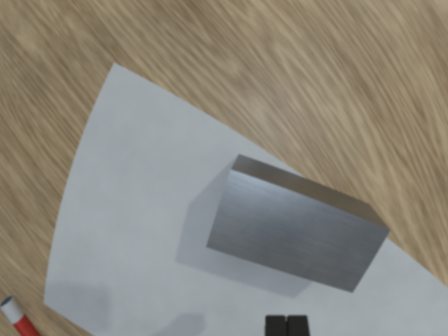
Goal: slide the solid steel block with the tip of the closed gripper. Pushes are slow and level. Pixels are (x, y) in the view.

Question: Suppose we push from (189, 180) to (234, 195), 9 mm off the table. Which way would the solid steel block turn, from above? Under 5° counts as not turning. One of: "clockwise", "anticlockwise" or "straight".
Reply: straight
